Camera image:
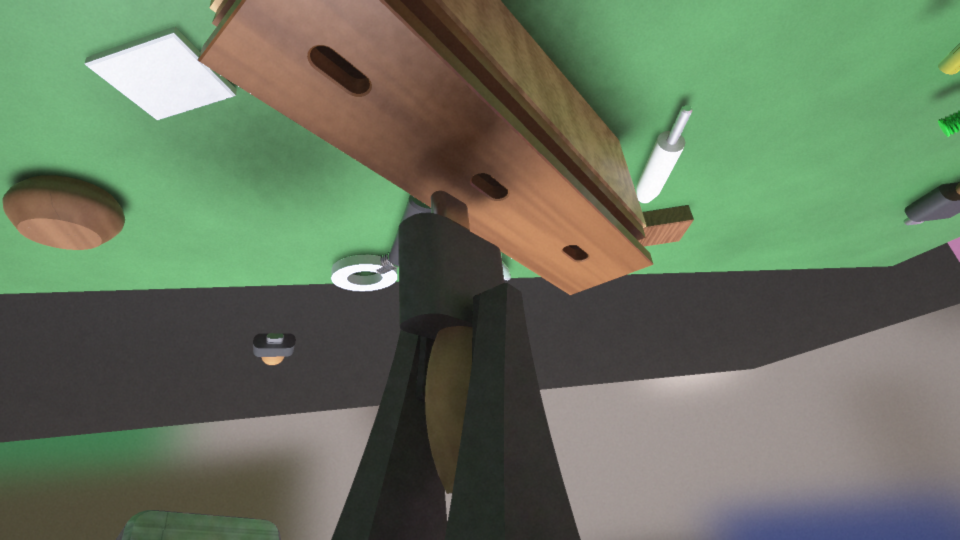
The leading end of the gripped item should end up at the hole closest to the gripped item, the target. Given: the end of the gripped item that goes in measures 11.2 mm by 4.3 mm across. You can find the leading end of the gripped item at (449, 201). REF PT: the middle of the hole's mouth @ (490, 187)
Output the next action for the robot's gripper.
Tilt the gripped item's tail end 2° toward the camera, pivoting on its tip. Move the gripped item 10.4 mm right and 2.5 mm away from the camera. Then slide it straight in.
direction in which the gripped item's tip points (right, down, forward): [-0.09, -0.88, 0.46]
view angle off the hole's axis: 50°
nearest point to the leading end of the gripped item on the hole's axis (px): (491, 205)
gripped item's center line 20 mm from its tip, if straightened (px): (451, 272)
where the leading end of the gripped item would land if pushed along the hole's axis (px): (448, 183)
